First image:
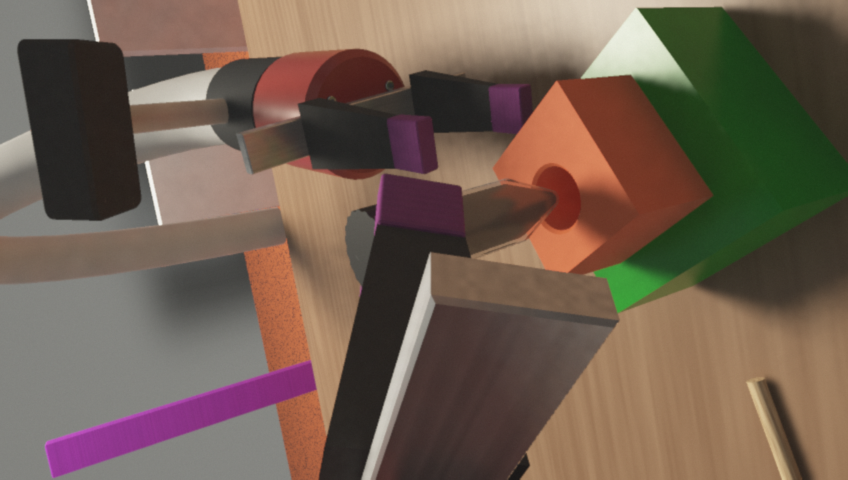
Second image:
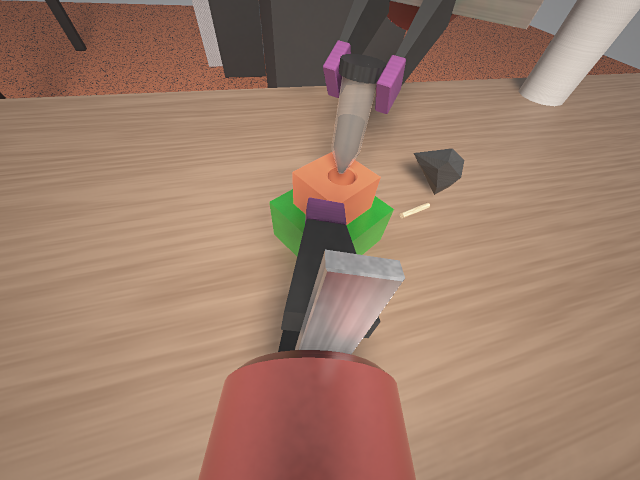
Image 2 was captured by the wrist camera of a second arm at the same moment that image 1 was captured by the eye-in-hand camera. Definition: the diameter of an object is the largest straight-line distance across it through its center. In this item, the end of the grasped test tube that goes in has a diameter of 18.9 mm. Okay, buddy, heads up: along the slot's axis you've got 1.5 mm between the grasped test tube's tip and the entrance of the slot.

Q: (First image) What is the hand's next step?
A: Swing the grasped test tube's tail end 4° up in the image and 3° away from the camera, pivoting on its tip. Shift the grasped test tube 1.2 mm away from the camera. Then guide it straight in.
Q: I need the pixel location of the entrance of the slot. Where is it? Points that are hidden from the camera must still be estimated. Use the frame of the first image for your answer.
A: (554, 199)
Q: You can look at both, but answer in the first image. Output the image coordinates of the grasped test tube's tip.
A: (553, 197)
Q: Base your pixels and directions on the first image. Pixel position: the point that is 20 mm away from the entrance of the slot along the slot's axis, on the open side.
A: (502, 210)
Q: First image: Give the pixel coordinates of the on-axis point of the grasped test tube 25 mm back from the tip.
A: (490, 217)
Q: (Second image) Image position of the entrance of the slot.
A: (341, 174)
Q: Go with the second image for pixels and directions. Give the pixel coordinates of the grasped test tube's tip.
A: (341, 172)
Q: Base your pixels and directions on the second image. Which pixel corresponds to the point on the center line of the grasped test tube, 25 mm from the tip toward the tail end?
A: (348, 137)
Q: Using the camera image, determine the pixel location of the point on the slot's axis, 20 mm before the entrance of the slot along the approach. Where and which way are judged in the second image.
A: (346, 149)
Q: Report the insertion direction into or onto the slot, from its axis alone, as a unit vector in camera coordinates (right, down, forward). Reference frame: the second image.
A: [-0.07, 0.58, 0.81]
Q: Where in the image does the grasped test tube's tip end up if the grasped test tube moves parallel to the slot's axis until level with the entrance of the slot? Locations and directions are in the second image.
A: (340, 173)
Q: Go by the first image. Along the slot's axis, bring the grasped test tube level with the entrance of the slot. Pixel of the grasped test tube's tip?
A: (556, 197)
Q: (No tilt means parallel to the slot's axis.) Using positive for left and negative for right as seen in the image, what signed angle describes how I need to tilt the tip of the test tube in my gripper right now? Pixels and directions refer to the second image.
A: -2°
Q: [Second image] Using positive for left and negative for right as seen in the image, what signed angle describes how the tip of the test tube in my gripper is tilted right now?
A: 2°
